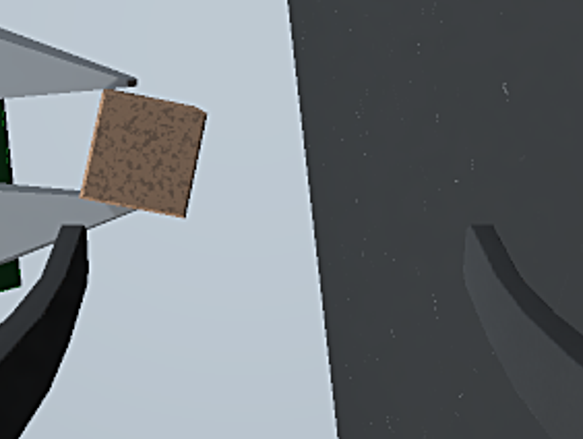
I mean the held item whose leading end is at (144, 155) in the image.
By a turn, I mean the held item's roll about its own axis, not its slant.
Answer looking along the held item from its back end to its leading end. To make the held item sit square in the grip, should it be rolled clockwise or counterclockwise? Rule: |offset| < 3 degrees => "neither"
clockwise

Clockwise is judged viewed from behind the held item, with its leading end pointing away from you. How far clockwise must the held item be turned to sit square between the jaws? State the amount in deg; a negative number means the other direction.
18.5

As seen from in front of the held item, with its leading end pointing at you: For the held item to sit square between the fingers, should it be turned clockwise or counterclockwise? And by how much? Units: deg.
18.5 degrees counterclockwise
